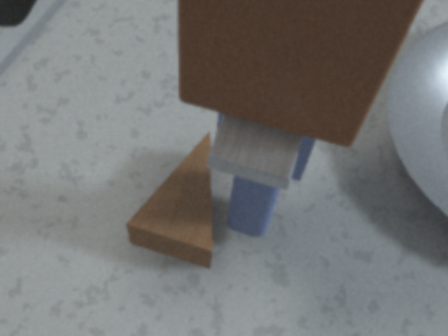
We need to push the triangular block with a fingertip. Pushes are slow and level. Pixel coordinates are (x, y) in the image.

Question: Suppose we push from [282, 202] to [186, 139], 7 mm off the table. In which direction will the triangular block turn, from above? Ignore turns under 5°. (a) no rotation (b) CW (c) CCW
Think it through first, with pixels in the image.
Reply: In the image, it goes mostly left.
The center of mass is at [183, 210].
The push's line passes above the center of mass.
Pushing left, above the center of mass, turns it counterclockwise.
Answer: c
